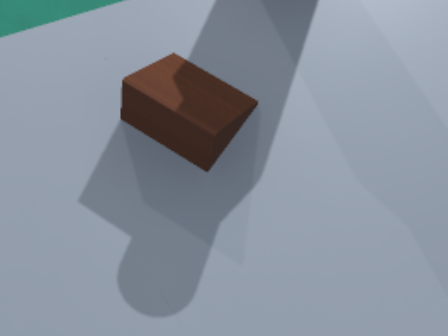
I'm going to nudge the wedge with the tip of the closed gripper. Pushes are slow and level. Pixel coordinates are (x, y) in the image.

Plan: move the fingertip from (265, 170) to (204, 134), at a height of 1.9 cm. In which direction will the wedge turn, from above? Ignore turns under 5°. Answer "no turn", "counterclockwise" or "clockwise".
clockwise
